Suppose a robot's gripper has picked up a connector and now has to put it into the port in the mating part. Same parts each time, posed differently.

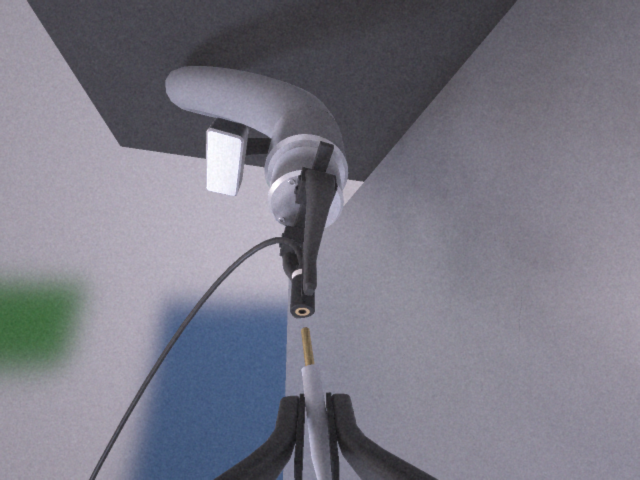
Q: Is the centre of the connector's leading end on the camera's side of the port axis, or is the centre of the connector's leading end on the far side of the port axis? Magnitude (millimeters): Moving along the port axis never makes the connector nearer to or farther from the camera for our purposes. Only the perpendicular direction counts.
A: 2.6 mm to the camera's side

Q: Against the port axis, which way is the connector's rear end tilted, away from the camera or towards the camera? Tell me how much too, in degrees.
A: 1° towards

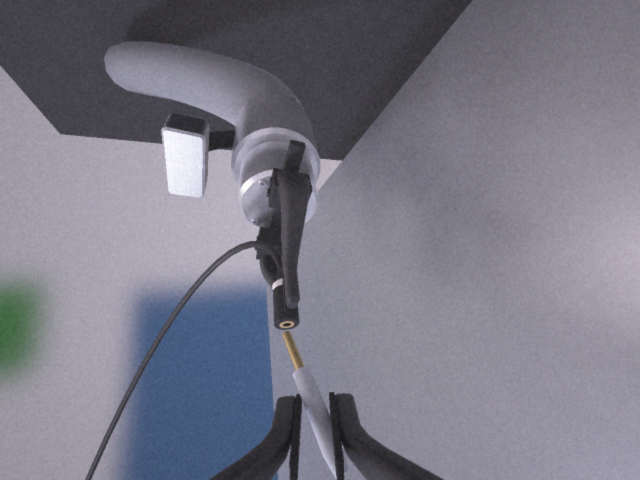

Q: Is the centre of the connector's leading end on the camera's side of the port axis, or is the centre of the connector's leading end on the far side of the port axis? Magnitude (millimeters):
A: 6.1 mm to the camera's side

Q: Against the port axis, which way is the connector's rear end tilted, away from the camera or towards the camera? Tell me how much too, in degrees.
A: 4° towards

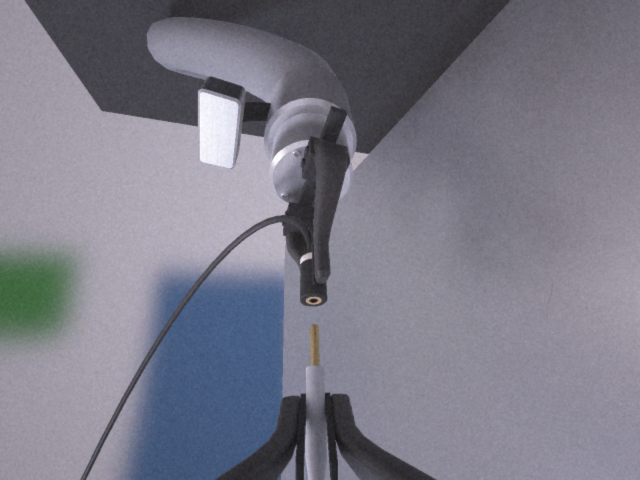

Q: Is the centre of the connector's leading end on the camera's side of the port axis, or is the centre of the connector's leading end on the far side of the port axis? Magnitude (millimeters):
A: 8.1 mm to the far side

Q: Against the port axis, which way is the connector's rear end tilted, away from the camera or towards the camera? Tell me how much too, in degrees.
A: 0°

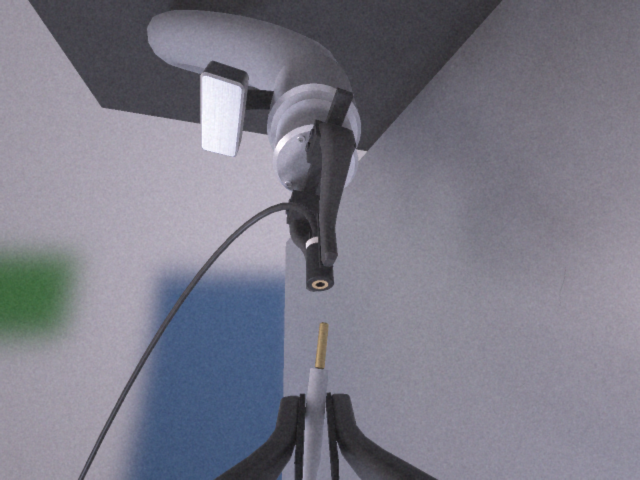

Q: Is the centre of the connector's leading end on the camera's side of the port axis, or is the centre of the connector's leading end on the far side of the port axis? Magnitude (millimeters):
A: 8.9 mm to the far side

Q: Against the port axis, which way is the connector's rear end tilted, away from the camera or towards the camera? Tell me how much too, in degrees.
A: 14° away

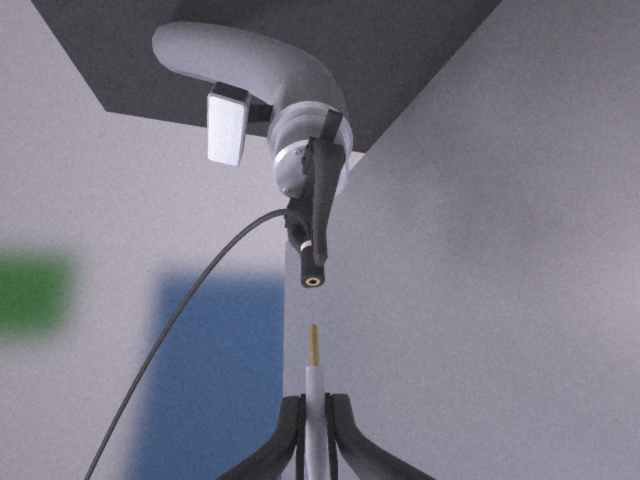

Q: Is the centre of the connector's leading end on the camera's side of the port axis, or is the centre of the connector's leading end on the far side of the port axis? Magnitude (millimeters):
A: 0.0 mm

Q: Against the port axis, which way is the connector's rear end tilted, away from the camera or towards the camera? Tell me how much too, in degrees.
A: 0°

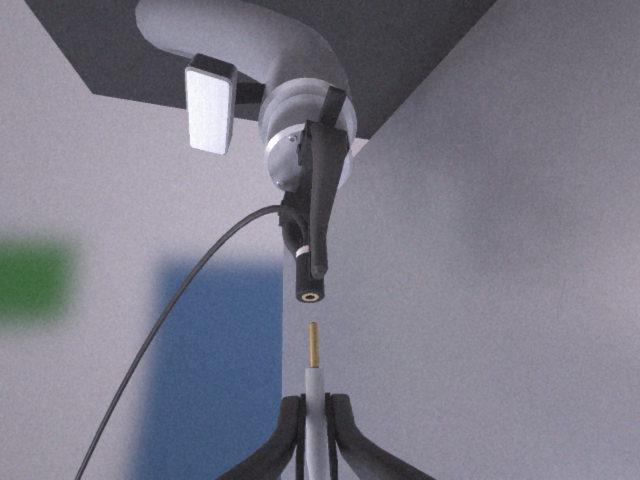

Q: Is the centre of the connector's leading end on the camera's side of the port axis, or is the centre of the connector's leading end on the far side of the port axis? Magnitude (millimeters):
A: 9.9 mm to the far side

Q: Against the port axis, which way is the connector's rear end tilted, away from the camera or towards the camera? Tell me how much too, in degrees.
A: 8° away
